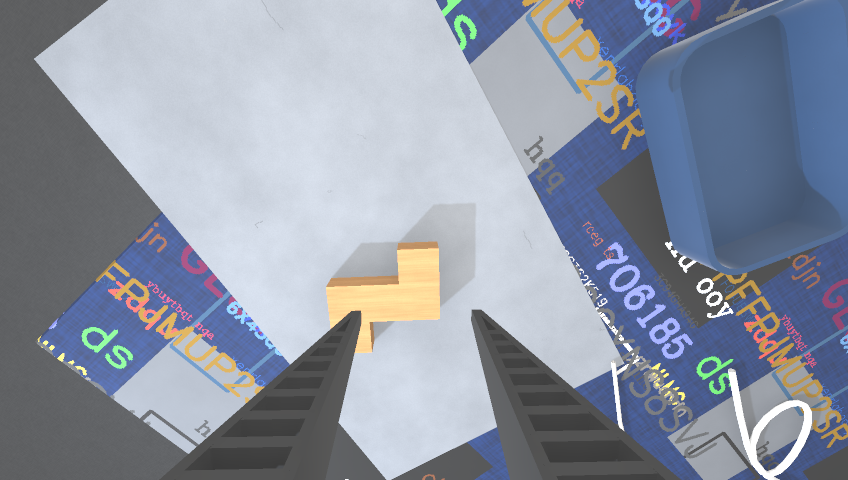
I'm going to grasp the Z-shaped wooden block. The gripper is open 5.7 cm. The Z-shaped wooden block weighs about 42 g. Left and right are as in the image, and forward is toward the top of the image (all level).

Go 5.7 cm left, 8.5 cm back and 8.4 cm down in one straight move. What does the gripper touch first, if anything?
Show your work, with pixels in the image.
Path of the gripper's tip: [416, 315] to [345, 361]
Height above the table: 9.3 cm to 1.0 cm
Nothing is in the way.
Answer: Nothing
